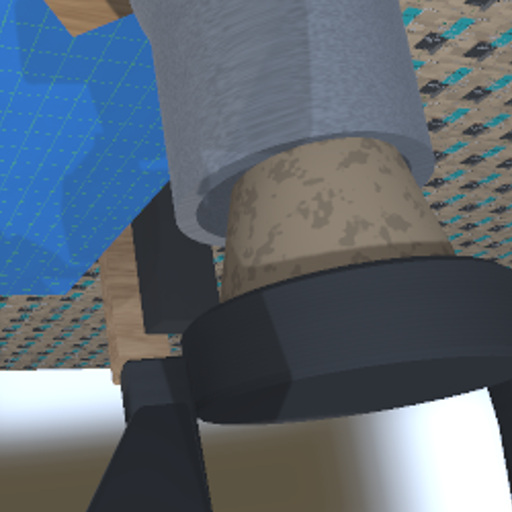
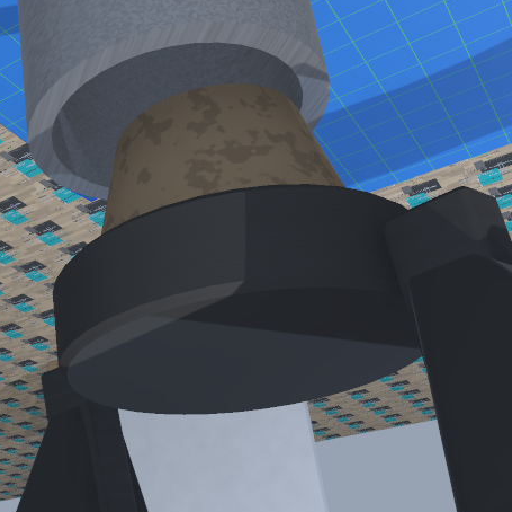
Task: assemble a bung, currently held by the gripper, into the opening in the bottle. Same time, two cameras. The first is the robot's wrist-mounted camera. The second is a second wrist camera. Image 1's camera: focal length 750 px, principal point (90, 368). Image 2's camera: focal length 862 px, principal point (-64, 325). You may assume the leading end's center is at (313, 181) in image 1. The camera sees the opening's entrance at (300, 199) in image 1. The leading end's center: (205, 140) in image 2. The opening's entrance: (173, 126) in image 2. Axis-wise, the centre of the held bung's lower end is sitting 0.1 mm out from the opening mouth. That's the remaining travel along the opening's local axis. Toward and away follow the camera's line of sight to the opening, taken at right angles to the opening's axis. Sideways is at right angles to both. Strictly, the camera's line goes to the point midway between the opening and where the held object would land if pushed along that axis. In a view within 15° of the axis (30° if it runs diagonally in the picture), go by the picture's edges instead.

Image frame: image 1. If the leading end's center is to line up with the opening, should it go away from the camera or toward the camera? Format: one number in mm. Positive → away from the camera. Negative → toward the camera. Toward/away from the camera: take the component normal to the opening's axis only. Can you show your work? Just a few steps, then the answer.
Image 1: leading end at (313, 181), opening at (300, 199)
Image 2: leading end at (205, 140), opening at (173, 126)
Let g be the gap along the axis, d the offset away from image 1's camera, and s the offset to the right in image 1
s ≈ 2.4 mm
In image 1 it looks -2.2 mm out along the axis: 0.92 g + 0.39 d = -2.2
In image 2 it looks 4.1 mm across the axis (right is positive): -0.88 d - 0.47 s = 4.1
Solving: g = 0.1 mm, d = -5.9 mm
=> 5.9
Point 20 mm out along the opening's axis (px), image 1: (321, 317)
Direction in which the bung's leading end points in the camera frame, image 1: [-0.10, -0.97, 0.22]
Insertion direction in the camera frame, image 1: [-0.10, -0.97, 0.22]
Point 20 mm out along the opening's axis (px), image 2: (193, 255)
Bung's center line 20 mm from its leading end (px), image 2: (227, 266)
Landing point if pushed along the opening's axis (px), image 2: (205, 139)
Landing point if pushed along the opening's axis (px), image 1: (313, 180)
